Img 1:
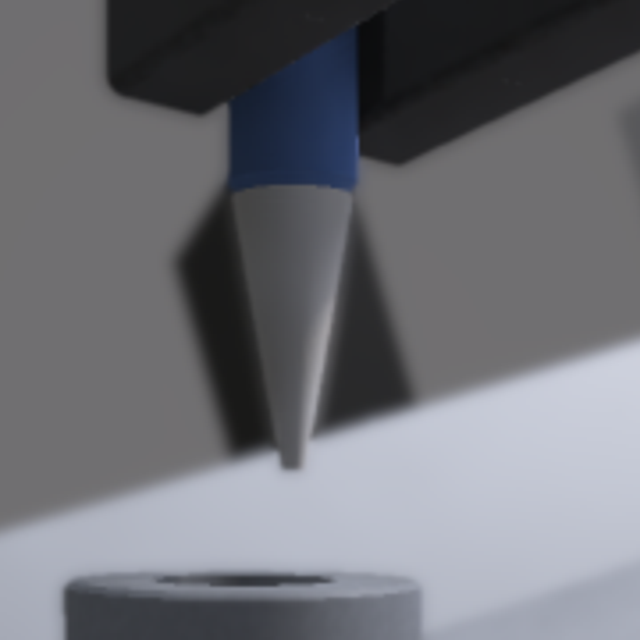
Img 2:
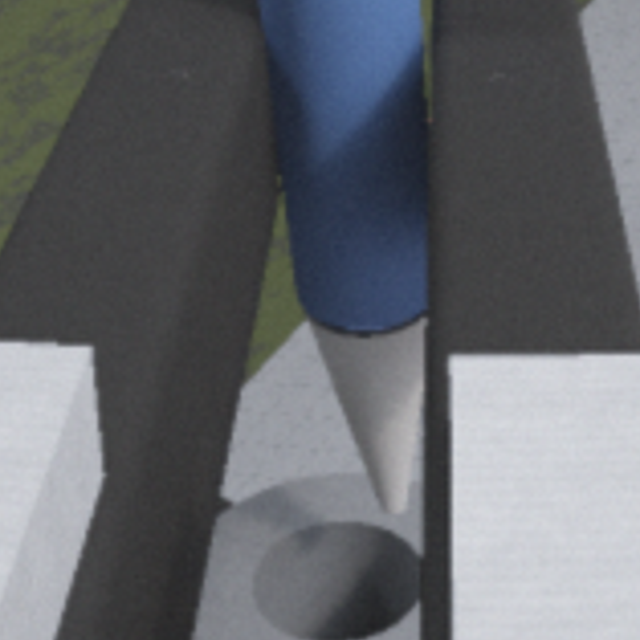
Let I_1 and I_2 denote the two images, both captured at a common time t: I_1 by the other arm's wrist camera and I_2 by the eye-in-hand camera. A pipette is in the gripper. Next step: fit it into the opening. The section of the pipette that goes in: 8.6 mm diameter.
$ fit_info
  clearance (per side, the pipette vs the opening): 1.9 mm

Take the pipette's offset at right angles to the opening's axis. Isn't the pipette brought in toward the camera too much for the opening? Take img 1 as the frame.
No
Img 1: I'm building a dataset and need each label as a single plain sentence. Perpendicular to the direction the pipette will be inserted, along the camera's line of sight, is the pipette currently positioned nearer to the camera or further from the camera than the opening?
It is positioned further from the camera.
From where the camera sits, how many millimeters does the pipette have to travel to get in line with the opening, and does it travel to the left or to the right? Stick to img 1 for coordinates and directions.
3.4 mm, to the left
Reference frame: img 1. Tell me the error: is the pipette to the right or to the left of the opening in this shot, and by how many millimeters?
To the right, 3.4 millimeters
